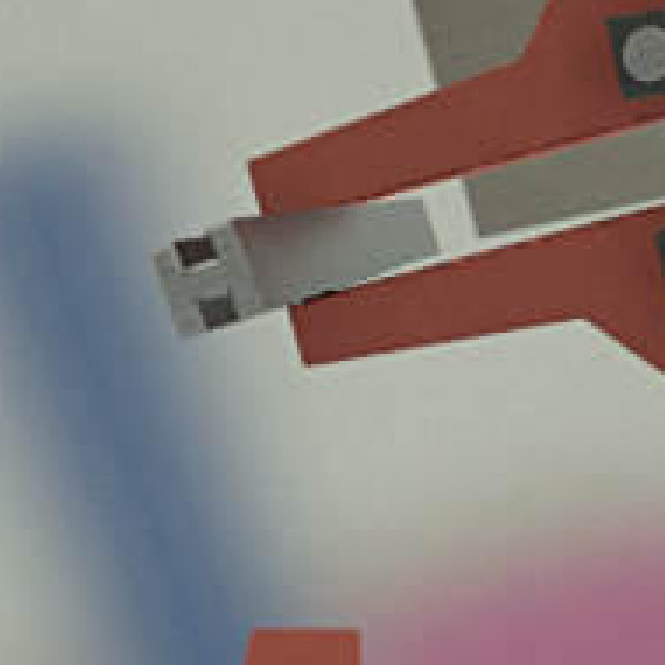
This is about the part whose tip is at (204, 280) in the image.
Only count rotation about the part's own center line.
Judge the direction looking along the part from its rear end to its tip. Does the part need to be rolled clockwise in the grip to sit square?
No
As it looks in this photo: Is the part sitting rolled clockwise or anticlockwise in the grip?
Anticlockwise
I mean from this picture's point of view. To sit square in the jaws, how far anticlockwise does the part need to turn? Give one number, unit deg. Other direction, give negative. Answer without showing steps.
-5
